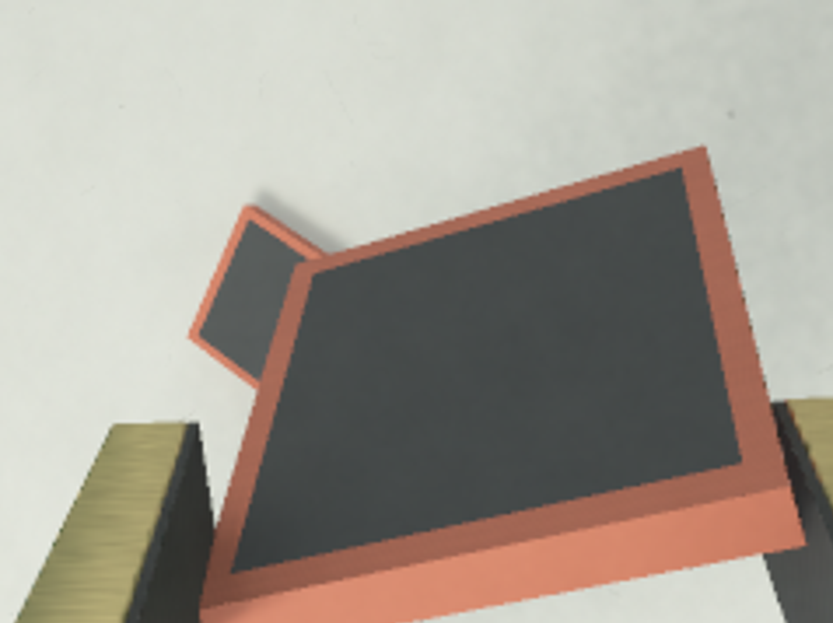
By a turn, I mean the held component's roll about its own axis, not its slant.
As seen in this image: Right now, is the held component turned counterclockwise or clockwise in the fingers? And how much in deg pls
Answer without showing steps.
Counterclockwise, 16 degrees

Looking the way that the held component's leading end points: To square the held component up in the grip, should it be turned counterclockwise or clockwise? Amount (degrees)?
Clockwise, 16 degrees

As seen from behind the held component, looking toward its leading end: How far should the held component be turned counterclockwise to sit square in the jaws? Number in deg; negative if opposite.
-16
